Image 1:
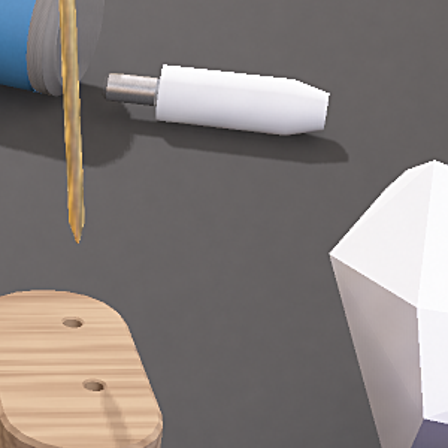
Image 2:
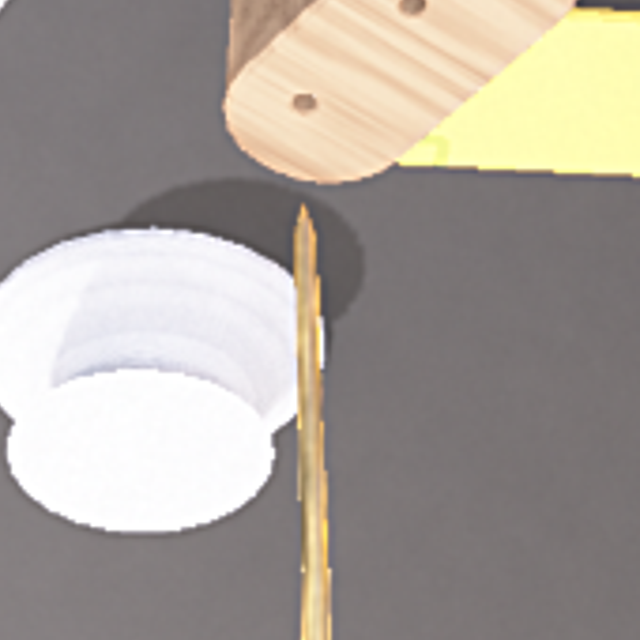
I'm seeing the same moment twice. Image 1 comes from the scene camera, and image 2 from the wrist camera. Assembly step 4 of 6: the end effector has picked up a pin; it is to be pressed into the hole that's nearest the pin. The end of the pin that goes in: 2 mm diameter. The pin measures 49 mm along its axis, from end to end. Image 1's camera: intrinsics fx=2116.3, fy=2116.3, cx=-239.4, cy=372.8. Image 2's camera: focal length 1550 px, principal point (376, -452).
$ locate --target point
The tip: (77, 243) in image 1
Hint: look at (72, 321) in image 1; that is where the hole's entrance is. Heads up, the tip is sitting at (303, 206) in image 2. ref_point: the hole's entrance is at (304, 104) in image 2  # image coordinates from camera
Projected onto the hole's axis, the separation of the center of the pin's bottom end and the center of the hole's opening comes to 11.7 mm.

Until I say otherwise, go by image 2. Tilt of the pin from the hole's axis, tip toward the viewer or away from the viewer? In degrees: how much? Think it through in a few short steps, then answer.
Tip at (303, 206)
30 mm back along its center line: (315, 564)
If it were straight, that would be at (299, 539)
The difference has a component of 29.8 px away from the viewer
At about 7.61 px/mm, that's 29.8 / 7.61 = 3.9 mm
Its rear end leans asin(3.9 / 30) = 7° that way, so its tip points toward the viewer
So: Toward, 7 deg

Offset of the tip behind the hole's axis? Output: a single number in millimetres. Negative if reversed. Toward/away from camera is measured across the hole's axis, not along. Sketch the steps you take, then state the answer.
Image 2: tip at (303, 206), hole at (304, 104)
Image 1: tip at (77, 243), hole at (72, 321)
Let g be the gap along the axis, d the offset away from image 2's camera, and s the offset to the right in image 2
s ≈ 0.0 mm
In image 2 it looks 8.9 mm out along the axis: 0.74 g + 0.68 d = 8.9
In image 1 it looks -0.3 mm across the axis (right is positive): -0.77 d - 0.64 s = -0.3
Solving: g = 11.7 mm, d = 0.4 mm
So: 0.4

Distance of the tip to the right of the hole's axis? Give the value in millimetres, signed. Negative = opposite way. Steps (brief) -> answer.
Tip at (303, 206), hole at (304, 104)
Gap along the axis ≈ 11.7 mm
Pushed straight in, it lands at (304, 107)
Its miss has a component of 0.1 px to the right
Scale that way ≈ 10.05 px/mm
Offset = 0.1 / 10.05 = 0.0 mm
So: 0.0

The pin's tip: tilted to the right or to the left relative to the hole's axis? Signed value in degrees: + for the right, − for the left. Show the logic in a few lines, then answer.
Tip at (303, 206)
30 mm back along its center line: (315, 564)
If it were straight, that would be at (299, 539)
The difference has a component of 16.2 px to the right
At about 13.07 px/mm, that's 16.2 / 13.07 = 1.2 mm
Its rear end leans asin(1.2 / 30) = 2° that way, so its tip points to the left
So: -2
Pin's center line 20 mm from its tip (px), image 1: (71, 98)
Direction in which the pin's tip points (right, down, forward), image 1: [0.11, 0.89, 0.44]
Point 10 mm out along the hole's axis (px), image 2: (303, 188)
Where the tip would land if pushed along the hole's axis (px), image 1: (70, 320)
